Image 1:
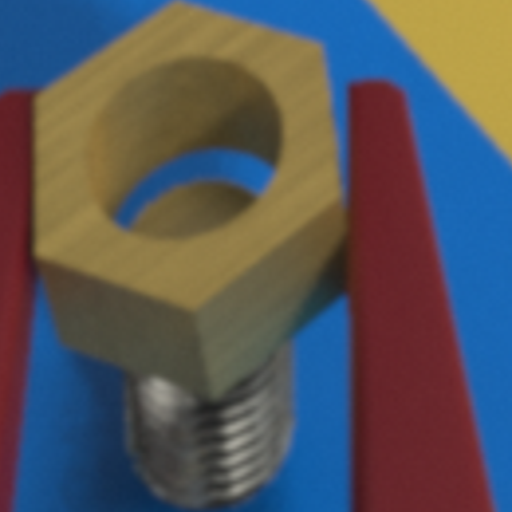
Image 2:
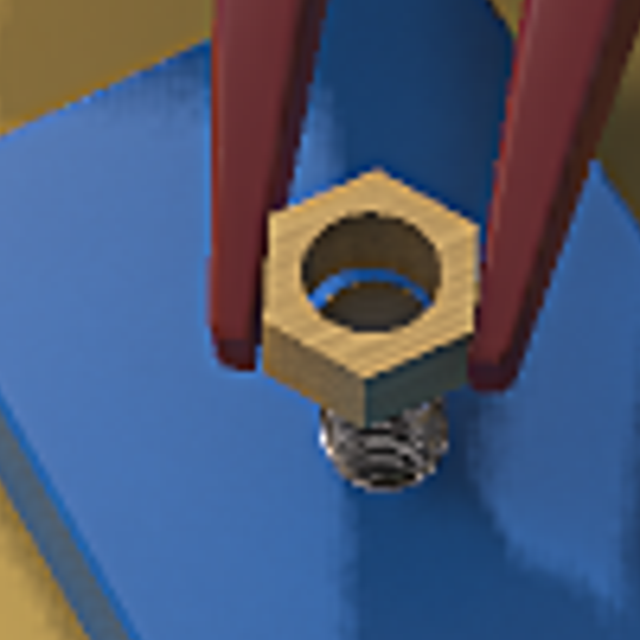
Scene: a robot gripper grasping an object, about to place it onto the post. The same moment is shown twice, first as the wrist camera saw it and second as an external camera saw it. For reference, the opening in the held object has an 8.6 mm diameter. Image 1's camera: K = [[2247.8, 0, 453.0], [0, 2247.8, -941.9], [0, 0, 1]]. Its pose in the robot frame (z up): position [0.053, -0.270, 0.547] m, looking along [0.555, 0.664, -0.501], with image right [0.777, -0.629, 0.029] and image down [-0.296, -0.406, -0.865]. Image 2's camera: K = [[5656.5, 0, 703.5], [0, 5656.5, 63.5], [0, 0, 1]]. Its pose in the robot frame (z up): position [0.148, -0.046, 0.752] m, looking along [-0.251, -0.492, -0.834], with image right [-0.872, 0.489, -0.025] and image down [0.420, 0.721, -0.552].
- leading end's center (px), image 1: (204, 239)
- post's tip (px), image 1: (204, 255)
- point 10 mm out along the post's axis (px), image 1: (197, 115)
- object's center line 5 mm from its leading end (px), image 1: (189, 170)
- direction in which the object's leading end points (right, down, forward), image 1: [0.07, 0.86, 0.50]
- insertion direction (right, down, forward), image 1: [-0.03, 0.86, 0.50]
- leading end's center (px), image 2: (369, 328)
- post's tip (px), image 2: (370, 331)
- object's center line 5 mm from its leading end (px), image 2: (370, 287)
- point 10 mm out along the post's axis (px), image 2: (358, 246)
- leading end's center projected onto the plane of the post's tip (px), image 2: (369, 334)
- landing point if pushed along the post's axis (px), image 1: (204, 250)

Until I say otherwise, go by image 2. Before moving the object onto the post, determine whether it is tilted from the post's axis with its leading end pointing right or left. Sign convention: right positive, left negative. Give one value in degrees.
-5

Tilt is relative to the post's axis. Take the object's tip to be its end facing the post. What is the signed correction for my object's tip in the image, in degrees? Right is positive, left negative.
5°

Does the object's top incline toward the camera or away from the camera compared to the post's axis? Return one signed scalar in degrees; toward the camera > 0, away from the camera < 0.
2

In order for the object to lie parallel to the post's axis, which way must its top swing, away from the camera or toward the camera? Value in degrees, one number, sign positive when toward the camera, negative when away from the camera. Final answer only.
-2

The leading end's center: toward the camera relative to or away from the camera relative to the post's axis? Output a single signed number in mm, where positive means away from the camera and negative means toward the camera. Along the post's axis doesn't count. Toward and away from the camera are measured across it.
-0.3

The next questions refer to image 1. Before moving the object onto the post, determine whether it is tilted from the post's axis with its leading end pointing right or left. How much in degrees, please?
6° right

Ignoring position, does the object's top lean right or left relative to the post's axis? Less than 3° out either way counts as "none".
left
